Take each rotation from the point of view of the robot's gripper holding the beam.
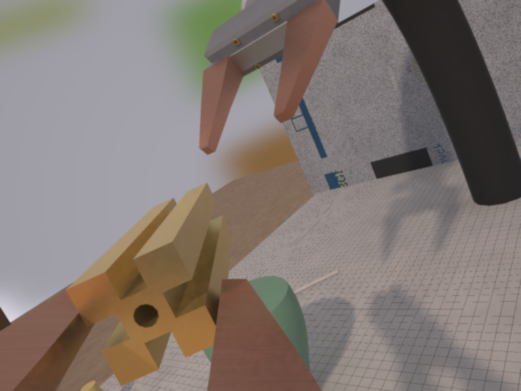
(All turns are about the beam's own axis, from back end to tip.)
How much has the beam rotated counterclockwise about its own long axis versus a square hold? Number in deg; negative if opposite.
24
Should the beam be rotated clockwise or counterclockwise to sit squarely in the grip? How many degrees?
clockwise, 24°
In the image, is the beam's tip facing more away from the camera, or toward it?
away
